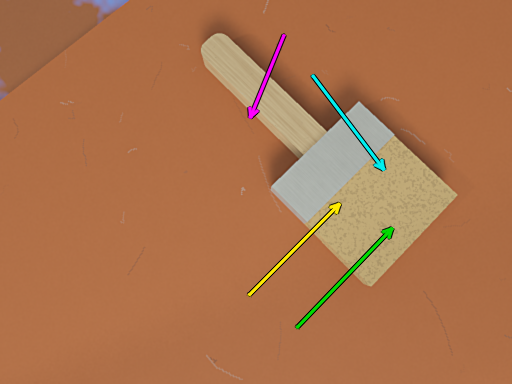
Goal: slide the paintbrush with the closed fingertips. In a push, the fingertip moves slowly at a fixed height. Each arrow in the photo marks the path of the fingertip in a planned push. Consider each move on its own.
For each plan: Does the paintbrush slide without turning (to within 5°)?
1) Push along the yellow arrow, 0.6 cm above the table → No.
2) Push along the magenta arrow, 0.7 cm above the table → No.
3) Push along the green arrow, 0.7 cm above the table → No.
